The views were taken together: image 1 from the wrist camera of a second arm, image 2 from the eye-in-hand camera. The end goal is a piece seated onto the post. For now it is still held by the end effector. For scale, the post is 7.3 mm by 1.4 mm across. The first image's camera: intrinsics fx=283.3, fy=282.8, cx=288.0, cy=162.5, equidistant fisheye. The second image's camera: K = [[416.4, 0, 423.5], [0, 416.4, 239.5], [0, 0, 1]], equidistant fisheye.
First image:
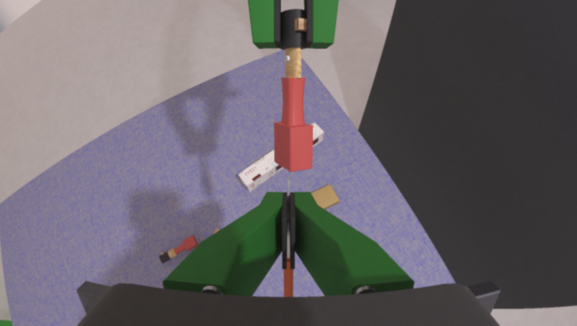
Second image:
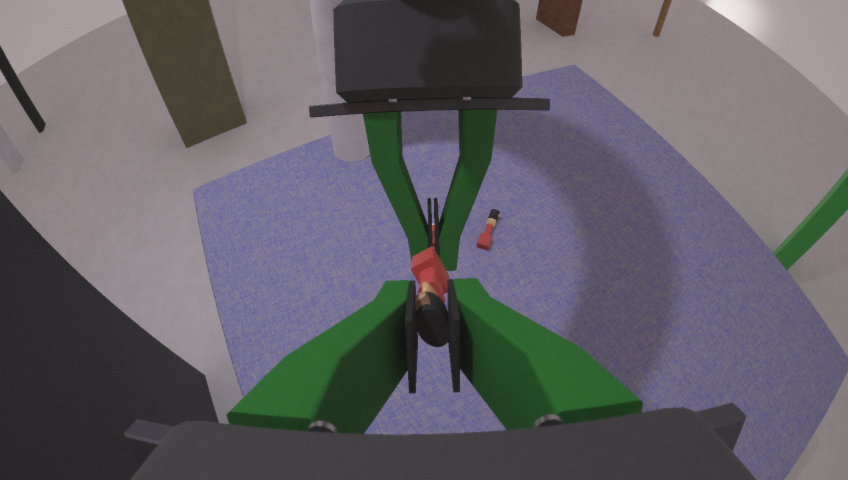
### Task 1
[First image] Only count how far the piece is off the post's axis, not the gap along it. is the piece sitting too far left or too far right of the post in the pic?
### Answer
too far right
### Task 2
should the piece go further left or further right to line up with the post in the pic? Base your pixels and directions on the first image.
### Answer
further left
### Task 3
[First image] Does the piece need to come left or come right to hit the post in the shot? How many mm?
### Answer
Left, 2.0 mm
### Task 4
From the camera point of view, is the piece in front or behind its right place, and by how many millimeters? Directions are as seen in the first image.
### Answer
In front, 7.8 mm
